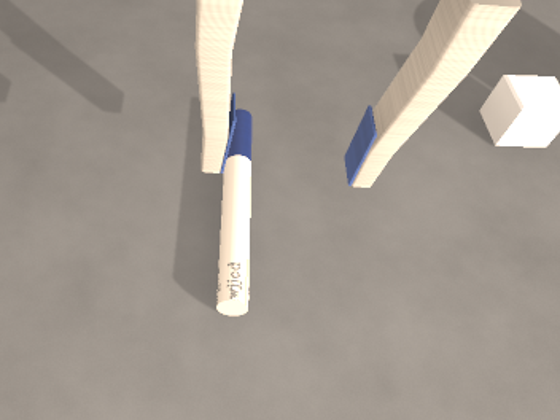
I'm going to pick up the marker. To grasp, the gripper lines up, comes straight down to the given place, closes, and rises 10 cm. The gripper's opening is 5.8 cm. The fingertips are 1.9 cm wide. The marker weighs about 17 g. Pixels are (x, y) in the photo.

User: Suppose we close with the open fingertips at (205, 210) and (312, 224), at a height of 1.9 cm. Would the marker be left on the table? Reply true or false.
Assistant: true
